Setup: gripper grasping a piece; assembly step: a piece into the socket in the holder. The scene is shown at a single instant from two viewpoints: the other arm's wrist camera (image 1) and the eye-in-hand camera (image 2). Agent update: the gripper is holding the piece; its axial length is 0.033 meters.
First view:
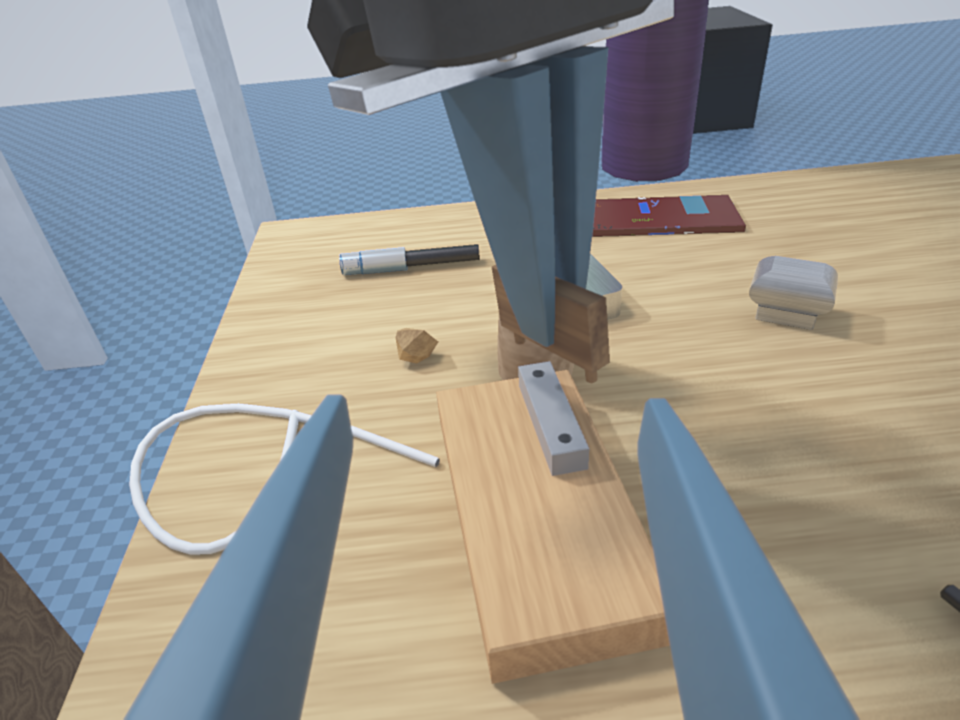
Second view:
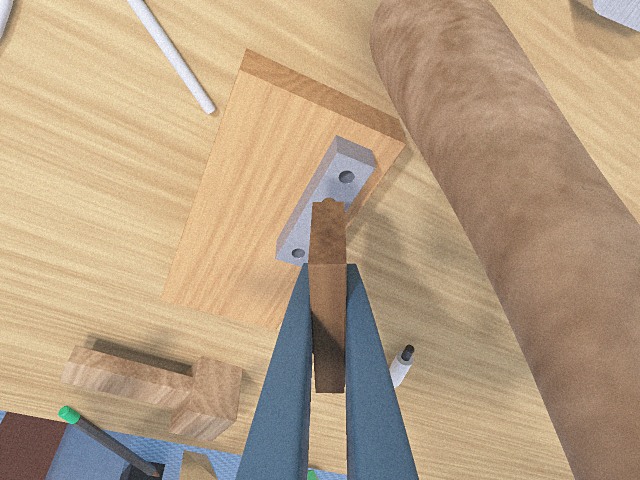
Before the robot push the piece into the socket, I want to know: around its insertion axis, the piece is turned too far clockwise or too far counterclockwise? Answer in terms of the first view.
Too far counterclockwise
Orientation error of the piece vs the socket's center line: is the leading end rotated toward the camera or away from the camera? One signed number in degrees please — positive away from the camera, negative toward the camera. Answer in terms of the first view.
-3
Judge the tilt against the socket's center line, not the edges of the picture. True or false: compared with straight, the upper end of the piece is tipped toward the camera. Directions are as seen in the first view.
False
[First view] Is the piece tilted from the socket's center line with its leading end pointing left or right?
right
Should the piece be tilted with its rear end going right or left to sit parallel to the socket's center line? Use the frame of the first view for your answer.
right
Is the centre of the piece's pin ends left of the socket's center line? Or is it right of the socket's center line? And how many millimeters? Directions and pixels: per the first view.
right, 1.1 mm
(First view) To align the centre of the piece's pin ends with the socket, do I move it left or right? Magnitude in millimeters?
left, 1.1 mm
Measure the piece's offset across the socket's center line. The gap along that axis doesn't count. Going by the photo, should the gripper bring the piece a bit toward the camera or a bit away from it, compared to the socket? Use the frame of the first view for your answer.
A bit toward the camera, 2.6 mm.
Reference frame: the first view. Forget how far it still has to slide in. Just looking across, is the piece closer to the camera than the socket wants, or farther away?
farther away
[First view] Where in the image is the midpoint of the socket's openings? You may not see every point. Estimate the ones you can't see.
(551, 403)
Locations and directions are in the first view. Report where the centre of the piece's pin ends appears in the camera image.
(554, 360)
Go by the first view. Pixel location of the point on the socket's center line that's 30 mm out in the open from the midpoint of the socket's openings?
(551, 338)
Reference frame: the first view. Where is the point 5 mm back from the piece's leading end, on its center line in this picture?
(552, 349)
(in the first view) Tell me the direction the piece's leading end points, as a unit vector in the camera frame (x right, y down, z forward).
[0.16, 0.82, 0.55]
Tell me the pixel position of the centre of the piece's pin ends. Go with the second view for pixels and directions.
(329, 254)
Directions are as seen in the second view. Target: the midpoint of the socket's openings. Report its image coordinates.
(320, 218)
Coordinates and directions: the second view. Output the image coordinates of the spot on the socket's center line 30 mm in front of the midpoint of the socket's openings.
(322, 286)
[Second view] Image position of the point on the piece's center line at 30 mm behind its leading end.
(328, 330)
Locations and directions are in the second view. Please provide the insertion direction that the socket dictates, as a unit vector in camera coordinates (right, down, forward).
[-0.02, -0.69, 0.72]
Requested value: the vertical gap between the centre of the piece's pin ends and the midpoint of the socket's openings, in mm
18.3 mm
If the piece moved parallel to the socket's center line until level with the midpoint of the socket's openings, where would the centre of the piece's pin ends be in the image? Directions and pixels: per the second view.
(328, 215)
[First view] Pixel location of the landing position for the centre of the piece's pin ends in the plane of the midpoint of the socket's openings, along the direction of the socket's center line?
(554, 399)
